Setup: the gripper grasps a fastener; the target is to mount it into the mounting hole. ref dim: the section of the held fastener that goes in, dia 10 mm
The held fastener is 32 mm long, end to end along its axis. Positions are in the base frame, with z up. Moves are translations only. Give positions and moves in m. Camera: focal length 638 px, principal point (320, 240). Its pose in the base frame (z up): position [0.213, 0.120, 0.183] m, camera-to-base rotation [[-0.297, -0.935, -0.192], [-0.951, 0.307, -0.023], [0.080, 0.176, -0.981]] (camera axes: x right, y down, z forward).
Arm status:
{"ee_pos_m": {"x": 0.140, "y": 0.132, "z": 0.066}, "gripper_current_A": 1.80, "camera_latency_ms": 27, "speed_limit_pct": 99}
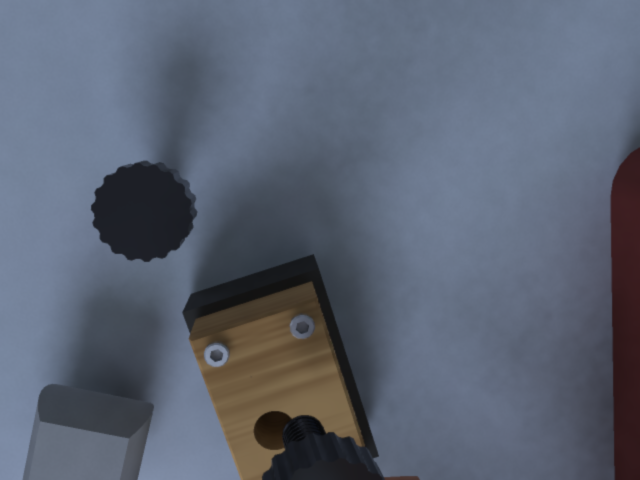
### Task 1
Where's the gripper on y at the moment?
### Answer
0.132
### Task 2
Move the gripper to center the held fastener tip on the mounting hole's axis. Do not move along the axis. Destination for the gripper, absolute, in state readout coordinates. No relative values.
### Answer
{"x": 0.136, "y": 0.140, "z": 0.066}
